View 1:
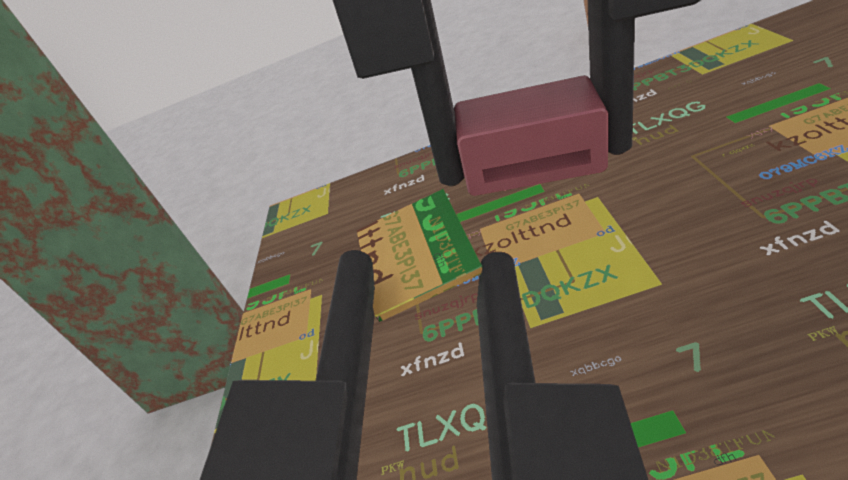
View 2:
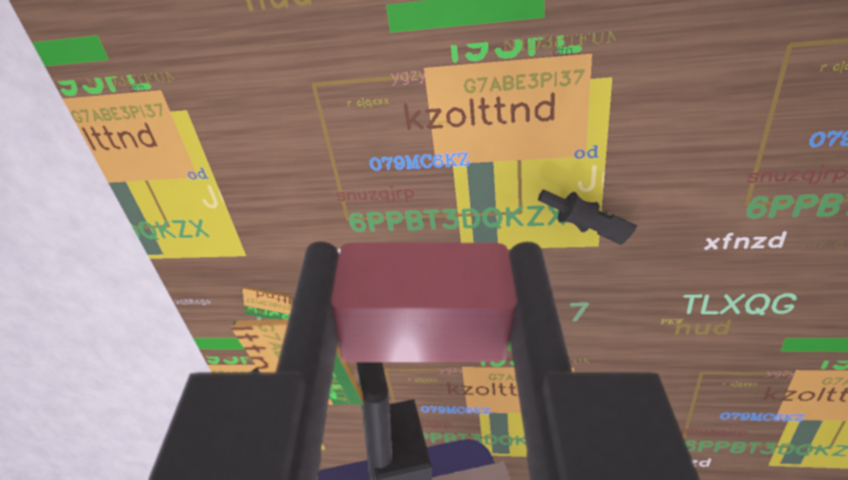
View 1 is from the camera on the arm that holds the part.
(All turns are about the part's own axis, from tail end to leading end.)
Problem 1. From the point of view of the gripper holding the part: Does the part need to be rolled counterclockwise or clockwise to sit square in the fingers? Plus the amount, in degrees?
23° clockwise
